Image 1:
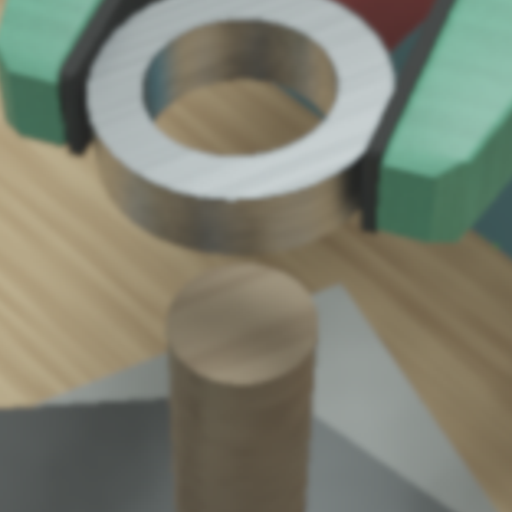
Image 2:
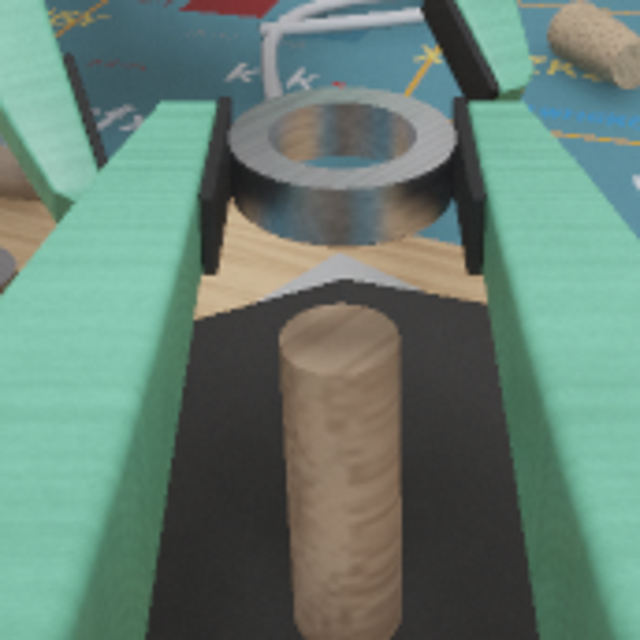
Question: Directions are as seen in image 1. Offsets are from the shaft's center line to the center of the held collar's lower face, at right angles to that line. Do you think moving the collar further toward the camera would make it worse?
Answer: No
